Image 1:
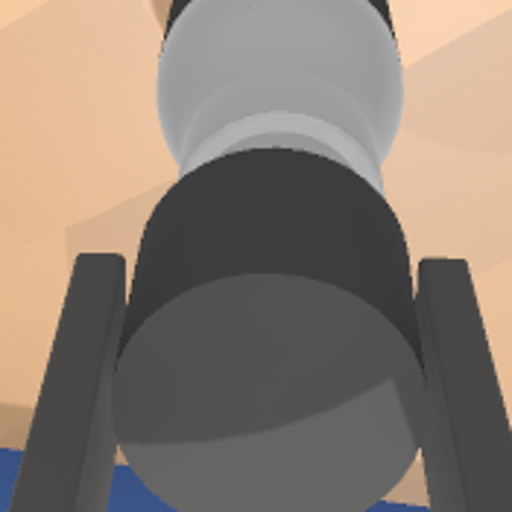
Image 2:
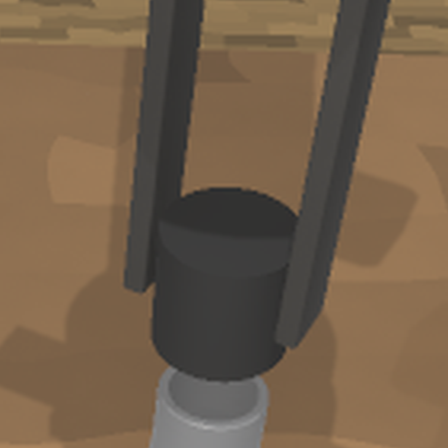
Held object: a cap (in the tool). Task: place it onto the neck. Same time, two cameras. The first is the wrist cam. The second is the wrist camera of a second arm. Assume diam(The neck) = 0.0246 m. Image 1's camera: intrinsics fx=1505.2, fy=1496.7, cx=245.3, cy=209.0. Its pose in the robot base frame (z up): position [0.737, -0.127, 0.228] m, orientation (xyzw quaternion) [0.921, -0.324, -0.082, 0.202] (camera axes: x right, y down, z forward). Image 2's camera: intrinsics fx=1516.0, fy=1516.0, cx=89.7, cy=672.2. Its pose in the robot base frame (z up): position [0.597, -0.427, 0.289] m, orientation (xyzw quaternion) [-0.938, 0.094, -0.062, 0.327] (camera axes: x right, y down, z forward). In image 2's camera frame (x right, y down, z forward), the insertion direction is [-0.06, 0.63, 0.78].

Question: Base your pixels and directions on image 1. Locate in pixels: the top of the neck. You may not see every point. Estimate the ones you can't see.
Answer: [279, 211]

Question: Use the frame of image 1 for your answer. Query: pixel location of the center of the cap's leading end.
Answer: [273, 268]

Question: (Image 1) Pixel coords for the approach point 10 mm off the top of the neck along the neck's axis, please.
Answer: [279, 250]

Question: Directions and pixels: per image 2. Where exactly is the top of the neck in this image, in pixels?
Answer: [213, 390]

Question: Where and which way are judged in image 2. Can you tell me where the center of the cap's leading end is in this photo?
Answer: [218, 336]

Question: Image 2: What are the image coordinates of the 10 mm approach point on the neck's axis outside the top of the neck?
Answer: [219, 354]

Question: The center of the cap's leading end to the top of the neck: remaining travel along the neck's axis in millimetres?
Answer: 14 mm

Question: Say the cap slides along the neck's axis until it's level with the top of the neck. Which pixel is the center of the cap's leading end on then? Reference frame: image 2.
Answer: [210, 389]

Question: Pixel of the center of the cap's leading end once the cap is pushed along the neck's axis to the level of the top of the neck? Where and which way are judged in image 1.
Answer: [273, 211]

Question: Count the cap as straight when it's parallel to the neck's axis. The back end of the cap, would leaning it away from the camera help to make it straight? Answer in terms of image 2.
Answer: Yes

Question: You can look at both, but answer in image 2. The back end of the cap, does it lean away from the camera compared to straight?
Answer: No

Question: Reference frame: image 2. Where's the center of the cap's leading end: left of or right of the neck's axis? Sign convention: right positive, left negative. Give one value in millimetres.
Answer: -1

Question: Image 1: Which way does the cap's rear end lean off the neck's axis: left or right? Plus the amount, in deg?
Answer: 1° left
